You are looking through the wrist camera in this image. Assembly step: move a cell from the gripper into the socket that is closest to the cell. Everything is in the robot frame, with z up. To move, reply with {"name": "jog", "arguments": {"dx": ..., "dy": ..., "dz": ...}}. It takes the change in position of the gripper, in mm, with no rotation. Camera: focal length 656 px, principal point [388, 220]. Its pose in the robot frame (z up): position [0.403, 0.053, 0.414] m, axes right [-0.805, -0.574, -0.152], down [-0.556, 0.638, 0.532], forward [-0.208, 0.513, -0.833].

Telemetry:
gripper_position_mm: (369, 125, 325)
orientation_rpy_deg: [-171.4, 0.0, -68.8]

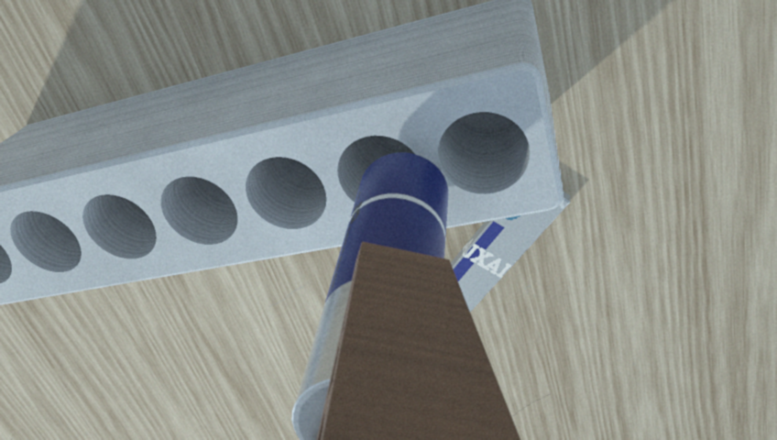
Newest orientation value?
[-171.4, 0.0, -68.8]
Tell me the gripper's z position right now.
325 mm
